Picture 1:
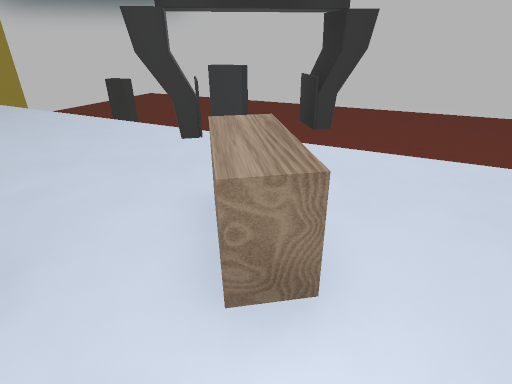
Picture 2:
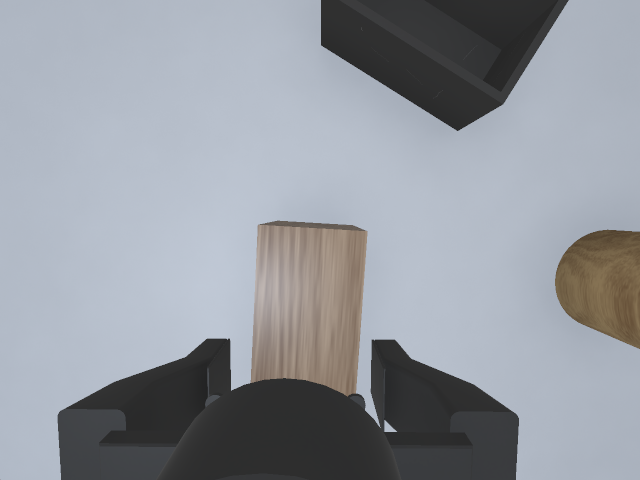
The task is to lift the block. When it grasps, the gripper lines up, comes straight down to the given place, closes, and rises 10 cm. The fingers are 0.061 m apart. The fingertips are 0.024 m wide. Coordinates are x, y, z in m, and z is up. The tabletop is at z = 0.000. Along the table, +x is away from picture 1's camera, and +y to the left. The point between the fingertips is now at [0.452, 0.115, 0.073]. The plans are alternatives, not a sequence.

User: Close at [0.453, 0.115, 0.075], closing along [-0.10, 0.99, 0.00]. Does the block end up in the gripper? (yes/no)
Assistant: no

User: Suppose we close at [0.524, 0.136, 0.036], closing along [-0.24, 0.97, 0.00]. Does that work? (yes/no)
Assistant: no

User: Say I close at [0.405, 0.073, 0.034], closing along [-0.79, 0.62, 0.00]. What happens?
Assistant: It slips out as the fingers close.

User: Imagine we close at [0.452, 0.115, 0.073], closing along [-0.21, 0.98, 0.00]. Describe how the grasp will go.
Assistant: The fingers miss it, and close on air.

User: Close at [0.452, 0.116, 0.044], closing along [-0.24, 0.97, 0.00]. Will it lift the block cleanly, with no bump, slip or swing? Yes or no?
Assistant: Yes

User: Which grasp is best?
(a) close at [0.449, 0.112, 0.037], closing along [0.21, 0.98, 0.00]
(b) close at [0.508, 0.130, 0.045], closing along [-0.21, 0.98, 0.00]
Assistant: (b)

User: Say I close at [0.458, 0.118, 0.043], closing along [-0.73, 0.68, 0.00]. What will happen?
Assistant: A finger hits the block on the way in.
